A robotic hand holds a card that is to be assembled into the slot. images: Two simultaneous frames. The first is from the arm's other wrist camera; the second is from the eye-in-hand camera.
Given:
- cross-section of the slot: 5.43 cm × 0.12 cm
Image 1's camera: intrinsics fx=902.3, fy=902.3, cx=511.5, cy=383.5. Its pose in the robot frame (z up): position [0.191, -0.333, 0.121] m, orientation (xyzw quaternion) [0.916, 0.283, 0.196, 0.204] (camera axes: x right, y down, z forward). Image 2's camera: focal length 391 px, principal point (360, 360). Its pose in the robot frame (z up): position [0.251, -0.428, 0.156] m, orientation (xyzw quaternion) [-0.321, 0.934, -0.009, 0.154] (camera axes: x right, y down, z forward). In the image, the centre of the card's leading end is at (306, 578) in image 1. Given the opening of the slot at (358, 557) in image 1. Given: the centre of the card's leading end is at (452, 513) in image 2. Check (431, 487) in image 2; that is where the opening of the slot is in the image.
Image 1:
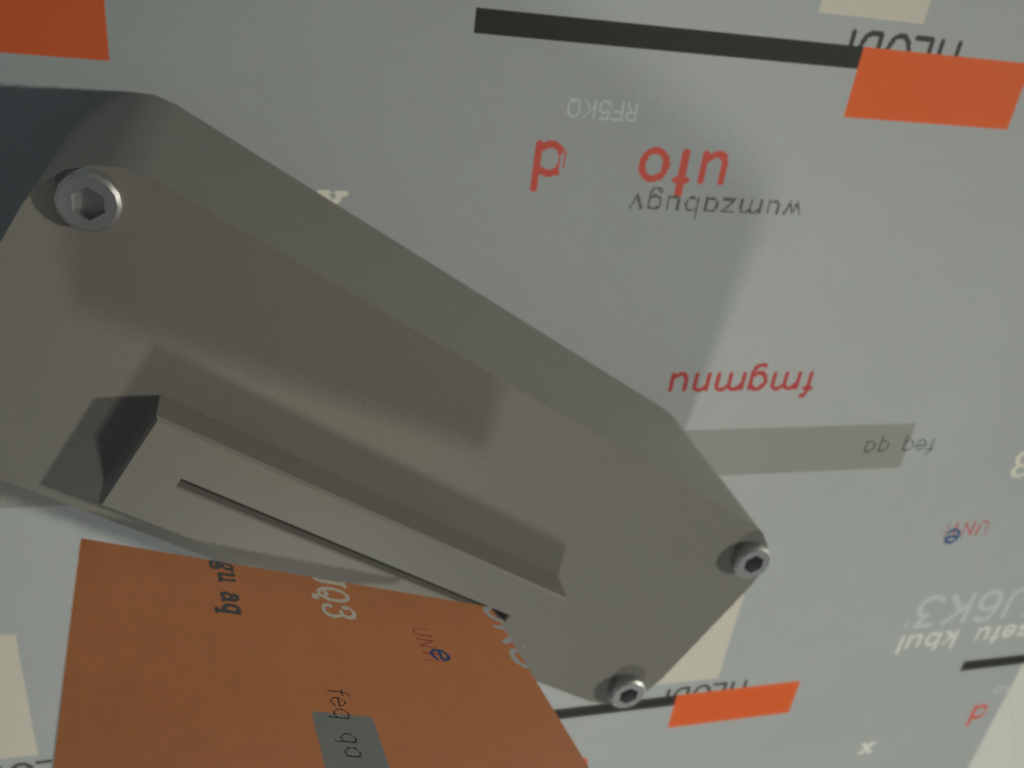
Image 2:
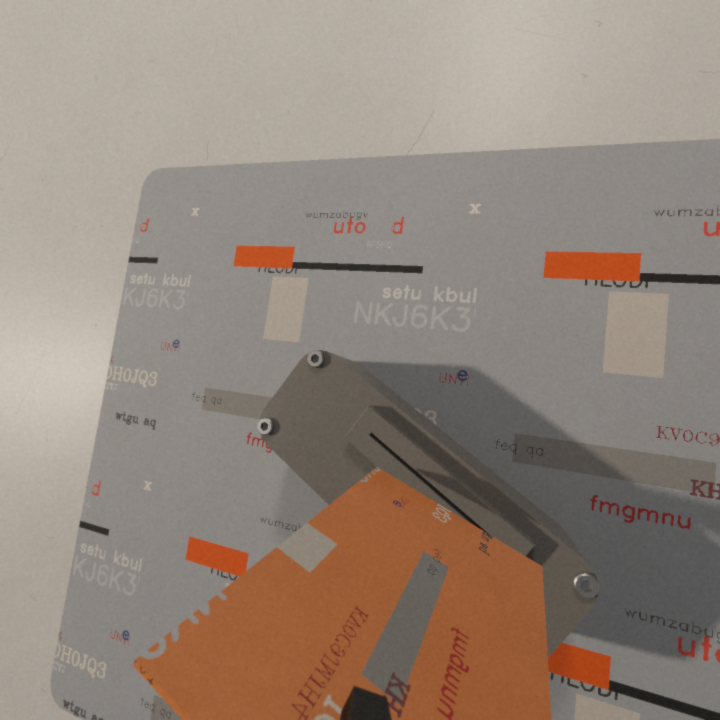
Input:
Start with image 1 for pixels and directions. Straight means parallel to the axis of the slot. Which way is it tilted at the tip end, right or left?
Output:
left

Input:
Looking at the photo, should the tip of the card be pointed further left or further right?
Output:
It should be pointed further right.

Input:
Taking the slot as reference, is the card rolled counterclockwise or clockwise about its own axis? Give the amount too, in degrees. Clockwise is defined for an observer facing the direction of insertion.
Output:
12 deg counterclockwise

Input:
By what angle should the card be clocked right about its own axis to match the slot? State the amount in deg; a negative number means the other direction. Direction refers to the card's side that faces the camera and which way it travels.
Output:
+12

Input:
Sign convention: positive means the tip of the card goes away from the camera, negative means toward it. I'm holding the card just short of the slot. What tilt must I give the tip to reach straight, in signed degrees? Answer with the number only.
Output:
-9

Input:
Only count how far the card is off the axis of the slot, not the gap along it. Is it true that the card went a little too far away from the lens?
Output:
No

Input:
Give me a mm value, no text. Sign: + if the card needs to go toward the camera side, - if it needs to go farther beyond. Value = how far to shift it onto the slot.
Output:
-6
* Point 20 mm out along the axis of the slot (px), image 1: (375, 663)
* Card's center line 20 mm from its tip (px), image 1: (335, 674)
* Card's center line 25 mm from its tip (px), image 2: (434, 553)
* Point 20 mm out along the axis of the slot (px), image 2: (424, 500)
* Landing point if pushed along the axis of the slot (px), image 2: (454, 506)
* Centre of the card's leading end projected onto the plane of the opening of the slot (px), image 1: (302, 534)

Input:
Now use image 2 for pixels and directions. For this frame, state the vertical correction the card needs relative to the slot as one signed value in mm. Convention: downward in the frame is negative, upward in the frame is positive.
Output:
+6 mm

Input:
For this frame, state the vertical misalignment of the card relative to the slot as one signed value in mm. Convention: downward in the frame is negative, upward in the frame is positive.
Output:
-6 mm
